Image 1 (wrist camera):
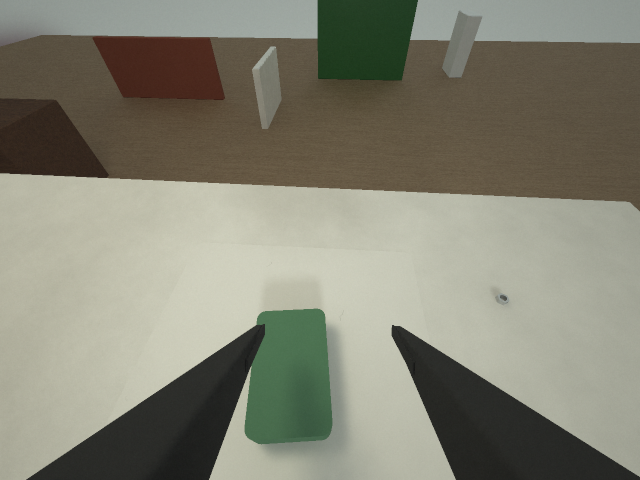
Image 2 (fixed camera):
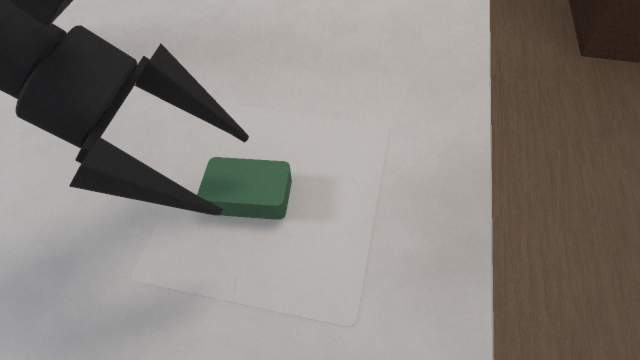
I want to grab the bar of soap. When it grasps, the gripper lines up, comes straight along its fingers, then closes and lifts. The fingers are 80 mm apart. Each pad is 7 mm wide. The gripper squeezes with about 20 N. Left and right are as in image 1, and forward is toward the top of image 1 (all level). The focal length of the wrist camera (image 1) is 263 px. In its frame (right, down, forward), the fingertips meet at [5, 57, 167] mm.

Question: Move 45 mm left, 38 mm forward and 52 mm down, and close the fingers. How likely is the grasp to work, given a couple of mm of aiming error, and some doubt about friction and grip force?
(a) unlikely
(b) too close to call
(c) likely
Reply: a

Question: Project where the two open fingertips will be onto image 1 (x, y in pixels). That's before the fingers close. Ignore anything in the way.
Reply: [229, 312] and [320, 313]

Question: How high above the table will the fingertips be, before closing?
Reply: 21 mm
